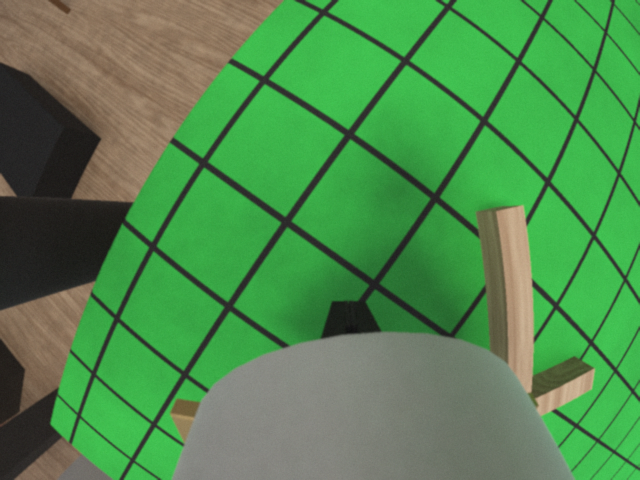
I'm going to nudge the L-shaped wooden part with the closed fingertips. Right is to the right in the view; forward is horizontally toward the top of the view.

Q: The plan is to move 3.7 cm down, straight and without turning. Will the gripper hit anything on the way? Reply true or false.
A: true

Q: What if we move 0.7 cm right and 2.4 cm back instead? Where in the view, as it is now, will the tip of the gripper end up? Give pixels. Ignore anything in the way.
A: [362, 359]
